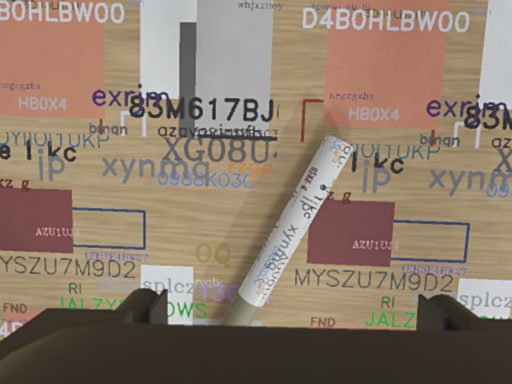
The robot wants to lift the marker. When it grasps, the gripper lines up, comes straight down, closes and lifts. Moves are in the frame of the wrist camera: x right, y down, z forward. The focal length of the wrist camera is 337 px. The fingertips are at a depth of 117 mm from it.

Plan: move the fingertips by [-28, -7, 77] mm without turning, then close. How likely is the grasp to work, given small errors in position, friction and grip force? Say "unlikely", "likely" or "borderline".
likely

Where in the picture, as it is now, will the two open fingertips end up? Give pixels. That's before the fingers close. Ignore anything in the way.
[154, 251] and [303, 253]

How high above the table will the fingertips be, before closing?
3 mm
